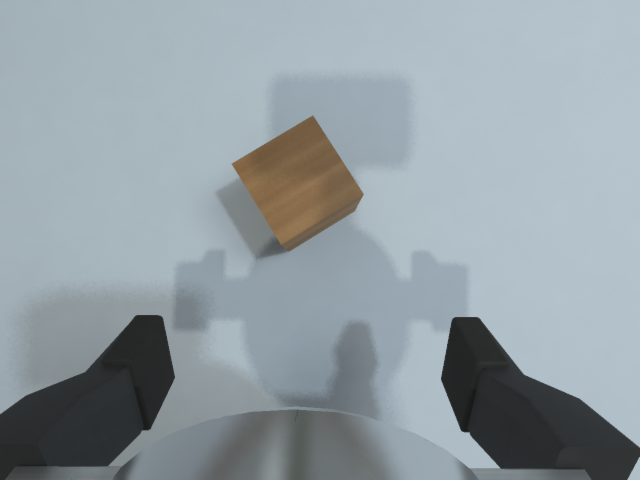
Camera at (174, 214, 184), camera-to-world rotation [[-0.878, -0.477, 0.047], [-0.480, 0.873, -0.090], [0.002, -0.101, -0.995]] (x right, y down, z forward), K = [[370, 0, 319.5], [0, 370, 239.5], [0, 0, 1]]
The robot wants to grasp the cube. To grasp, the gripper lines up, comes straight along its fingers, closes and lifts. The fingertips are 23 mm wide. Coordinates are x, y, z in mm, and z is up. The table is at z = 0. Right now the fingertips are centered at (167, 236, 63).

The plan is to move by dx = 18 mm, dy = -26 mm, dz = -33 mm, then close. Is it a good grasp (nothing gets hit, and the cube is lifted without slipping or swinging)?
No.

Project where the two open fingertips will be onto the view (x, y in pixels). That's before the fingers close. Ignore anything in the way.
(195, 255) and (406, 257)
